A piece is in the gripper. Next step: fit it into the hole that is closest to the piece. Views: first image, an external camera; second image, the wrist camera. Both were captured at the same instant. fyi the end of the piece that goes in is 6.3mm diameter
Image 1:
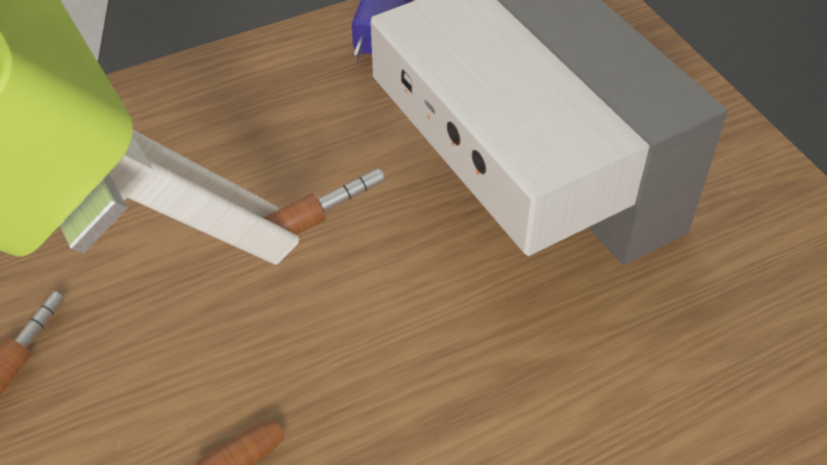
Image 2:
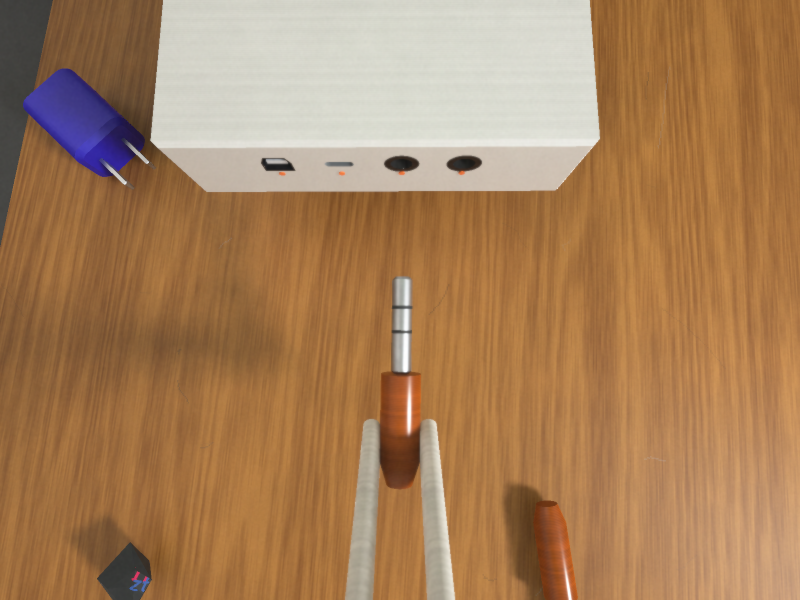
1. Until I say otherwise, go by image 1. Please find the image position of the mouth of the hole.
(453, 133)

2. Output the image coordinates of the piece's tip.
(382, 174)

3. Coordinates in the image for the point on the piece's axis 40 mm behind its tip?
(296, 217)

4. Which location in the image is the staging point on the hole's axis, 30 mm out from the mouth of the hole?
(391, 159)

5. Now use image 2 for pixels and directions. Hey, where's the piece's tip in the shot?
(402, 276)

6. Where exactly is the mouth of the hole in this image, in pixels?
(401, 163)

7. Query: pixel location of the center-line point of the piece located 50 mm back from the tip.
(400, 439)

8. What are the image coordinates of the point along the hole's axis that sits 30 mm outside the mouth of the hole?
(401, 258)

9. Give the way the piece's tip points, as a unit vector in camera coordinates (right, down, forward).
[0.02, -1.00, 0.04]

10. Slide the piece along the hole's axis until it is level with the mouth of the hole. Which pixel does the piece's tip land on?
(402, 172)

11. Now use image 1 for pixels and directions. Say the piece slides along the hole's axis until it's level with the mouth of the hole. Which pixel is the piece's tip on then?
(453, 143)

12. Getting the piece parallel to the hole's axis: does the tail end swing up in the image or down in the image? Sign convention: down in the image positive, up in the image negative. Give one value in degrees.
-4

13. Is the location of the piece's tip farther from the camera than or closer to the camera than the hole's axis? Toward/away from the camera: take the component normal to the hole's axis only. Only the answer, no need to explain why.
farther

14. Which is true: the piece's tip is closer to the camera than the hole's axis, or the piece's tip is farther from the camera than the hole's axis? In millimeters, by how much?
farther, 4.4 mm

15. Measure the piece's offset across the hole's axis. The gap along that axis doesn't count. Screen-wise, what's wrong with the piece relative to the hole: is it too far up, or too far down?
It's too far down on the screen.

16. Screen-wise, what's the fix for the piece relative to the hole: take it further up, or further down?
Take it further up on the screen.

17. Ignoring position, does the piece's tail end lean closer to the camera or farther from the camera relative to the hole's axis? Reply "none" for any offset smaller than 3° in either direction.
farther

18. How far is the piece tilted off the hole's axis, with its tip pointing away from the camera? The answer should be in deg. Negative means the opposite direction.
-6
